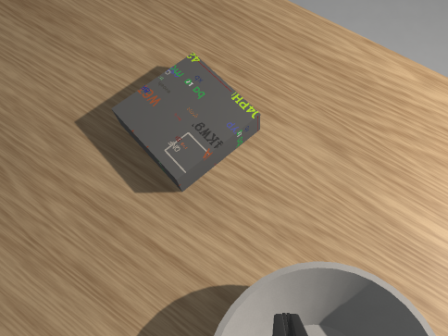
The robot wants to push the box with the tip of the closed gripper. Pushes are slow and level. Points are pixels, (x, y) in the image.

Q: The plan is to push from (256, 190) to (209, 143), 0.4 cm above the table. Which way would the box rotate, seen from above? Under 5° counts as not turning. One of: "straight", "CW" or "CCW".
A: straight
